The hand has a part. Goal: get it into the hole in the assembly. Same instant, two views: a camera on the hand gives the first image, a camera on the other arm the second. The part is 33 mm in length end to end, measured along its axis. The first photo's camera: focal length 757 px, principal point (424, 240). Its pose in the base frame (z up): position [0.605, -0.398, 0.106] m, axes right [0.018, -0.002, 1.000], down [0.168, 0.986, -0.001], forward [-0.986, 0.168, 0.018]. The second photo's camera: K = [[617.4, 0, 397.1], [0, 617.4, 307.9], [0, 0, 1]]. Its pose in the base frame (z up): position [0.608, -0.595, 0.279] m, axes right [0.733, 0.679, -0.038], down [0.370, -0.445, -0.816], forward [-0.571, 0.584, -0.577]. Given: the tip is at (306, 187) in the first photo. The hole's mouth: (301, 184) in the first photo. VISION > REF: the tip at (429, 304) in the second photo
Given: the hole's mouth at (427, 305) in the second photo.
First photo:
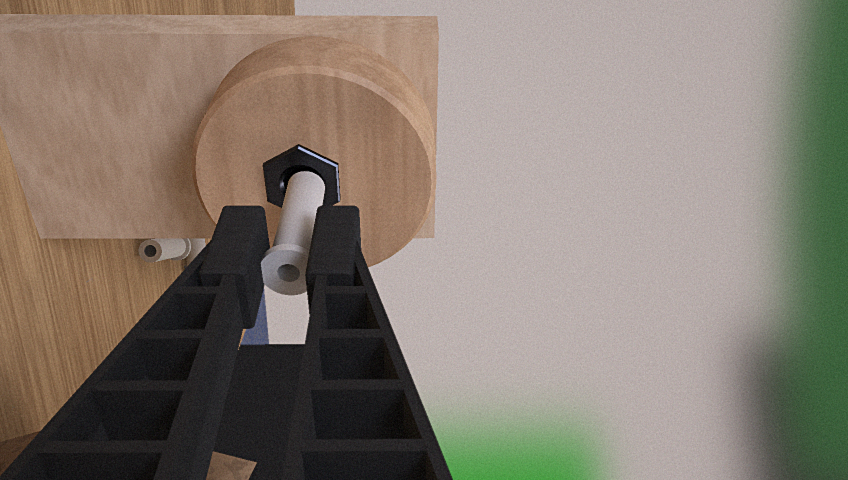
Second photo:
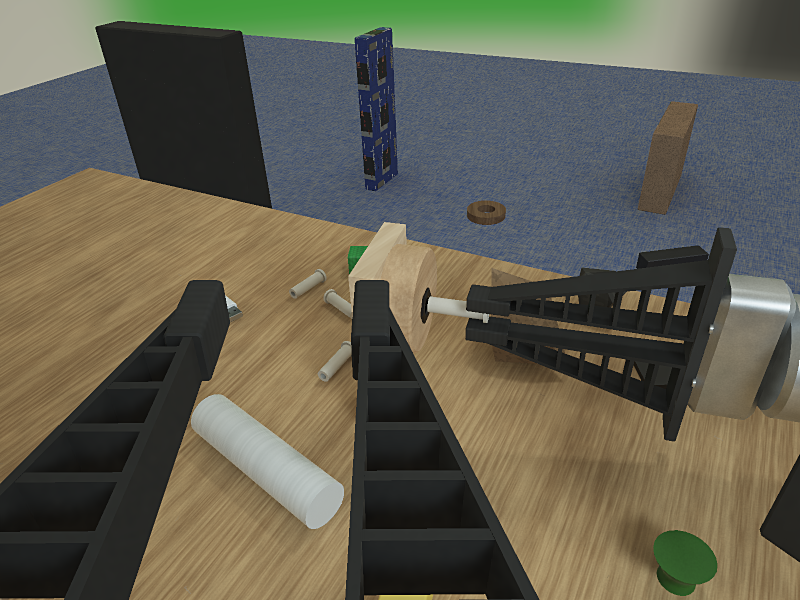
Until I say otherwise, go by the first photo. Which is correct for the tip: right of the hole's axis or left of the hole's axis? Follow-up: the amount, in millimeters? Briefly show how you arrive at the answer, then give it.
Tip at (306, 187), hole at (301, 184)
Gap along the axis ≈ 1.1 mm
Pushed straight in, it lands at (306, 184)
Its miss has a component of 5.1 px right
Scale that way ≈ 4.19 px/mm
Offset = 5.1 / 4.19 = 1.2 mm
Answer: 1.2 mm right
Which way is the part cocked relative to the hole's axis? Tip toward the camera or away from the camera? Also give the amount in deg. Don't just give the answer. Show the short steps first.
If it were straight, the part would be seen about 33° from end-on
It's seen about 33° from end-on
Its rear end leans 33 - 33 = 0°
Answer: 0 degrees
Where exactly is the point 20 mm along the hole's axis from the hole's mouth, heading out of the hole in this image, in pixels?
(291, 232)
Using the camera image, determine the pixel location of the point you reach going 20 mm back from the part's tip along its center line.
(296, 235)
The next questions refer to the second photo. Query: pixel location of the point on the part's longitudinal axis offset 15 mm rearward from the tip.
(455, 307)
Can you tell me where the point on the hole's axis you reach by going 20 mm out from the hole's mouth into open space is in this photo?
(462, 310)
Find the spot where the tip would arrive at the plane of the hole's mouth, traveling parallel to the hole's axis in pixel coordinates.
(427, 303)
